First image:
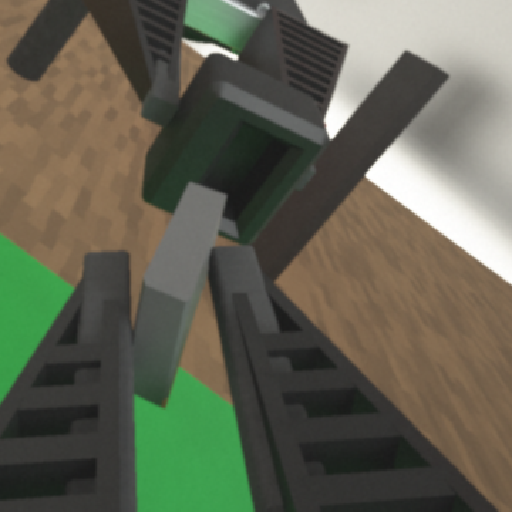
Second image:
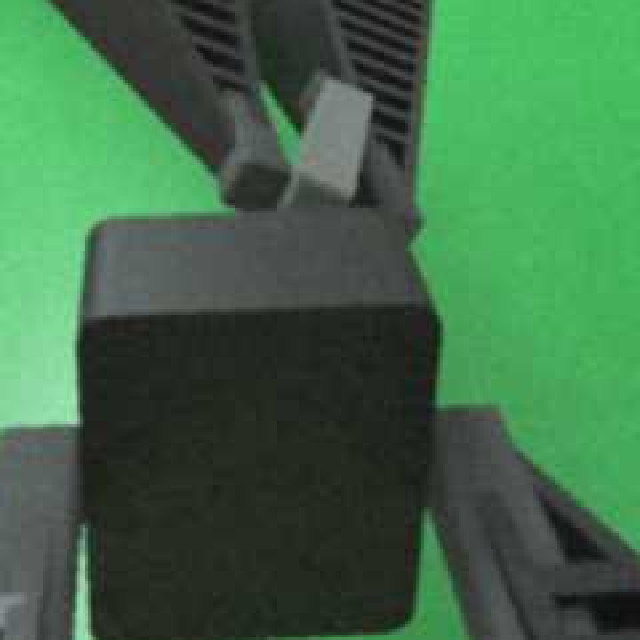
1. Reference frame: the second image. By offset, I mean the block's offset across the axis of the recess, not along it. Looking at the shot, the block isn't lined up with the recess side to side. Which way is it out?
Right
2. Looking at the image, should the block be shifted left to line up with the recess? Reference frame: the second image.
Yes
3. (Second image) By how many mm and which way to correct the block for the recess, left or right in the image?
11 mm left
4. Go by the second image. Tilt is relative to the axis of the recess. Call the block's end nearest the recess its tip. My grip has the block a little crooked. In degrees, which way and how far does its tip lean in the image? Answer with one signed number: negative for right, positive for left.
18°
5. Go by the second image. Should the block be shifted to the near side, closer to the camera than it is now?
Yes
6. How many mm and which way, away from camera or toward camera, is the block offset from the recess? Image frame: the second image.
2 mm away from the camera.
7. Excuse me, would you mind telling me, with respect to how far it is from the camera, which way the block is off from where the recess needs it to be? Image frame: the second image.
Too far from the camera
